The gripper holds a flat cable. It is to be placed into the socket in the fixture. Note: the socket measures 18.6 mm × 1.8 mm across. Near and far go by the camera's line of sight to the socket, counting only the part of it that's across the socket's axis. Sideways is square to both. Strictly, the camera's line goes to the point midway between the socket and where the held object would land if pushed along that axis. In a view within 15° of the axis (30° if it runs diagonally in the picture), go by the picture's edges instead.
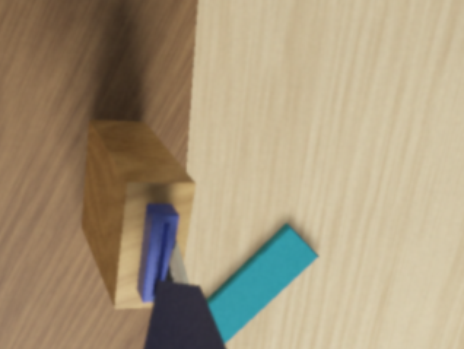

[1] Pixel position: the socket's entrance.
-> (160,260)
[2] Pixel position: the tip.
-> (185,271)
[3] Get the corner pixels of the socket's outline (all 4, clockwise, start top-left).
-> (162,223), (169,223), (159,294), (152,295)
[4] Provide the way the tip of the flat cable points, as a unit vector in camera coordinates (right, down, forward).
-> [0.17, -0.60, 0.78]
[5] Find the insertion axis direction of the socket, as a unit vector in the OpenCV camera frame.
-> [-0.27, -0.51, 0.82]
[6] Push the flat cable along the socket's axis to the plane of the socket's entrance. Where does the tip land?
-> (179,263)
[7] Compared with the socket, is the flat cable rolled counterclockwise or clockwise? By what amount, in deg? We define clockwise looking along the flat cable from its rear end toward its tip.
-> counterclockwise, 22°
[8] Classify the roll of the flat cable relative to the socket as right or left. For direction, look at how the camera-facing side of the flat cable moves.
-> left
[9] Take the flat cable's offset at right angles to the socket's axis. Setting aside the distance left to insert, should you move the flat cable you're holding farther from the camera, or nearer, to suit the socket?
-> Nearer
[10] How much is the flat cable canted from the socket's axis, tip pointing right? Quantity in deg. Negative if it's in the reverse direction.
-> 25
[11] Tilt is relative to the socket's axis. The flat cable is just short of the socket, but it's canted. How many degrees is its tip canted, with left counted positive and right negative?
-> -25°
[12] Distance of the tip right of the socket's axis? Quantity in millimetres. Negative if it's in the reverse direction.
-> 3
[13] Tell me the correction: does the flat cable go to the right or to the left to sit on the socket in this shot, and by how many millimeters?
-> To the left, 3 millimeters
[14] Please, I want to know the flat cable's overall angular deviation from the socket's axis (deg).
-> 26°
